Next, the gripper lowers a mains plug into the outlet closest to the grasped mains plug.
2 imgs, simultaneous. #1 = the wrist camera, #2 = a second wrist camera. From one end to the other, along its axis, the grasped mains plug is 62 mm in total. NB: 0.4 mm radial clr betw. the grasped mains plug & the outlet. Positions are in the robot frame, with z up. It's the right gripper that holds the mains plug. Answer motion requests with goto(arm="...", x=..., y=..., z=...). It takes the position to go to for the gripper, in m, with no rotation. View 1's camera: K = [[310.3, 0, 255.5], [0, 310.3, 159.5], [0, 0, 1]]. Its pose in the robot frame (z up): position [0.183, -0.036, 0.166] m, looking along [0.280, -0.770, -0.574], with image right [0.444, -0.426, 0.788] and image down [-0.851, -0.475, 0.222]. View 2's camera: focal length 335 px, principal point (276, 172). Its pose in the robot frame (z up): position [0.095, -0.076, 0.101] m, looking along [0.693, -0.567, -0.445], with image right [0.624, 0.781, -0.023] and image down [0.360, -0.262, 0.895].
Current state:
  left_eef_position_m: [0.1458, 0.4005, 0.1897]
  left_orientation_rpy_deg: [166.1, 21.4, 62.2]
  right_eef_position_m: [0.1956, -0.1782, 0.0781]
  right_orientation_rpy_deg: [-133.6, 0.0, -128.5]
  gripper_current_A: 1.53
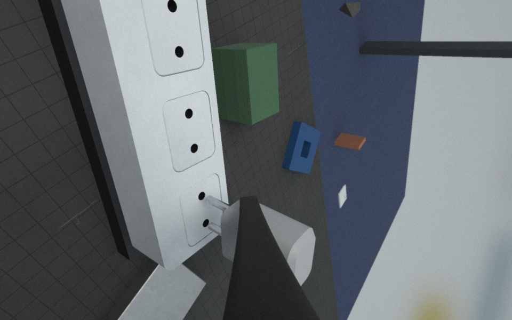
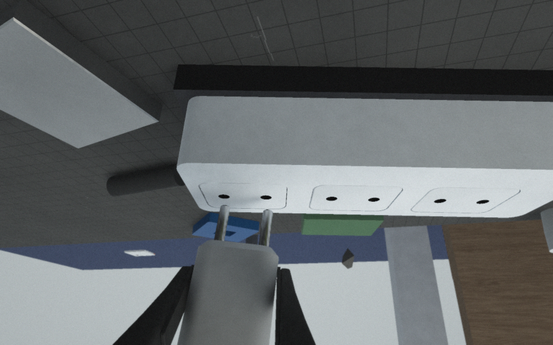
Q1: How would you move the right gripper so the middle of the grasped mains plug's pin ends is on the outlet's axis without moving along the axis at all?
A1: goto(arm="right", x=0.1958, y=-0.1800, z=0.0781)
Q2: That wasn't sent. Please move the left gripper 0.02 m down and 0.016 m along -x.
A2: goto(arm="left", x=0.1298, y=0.4005, z=0.1697)
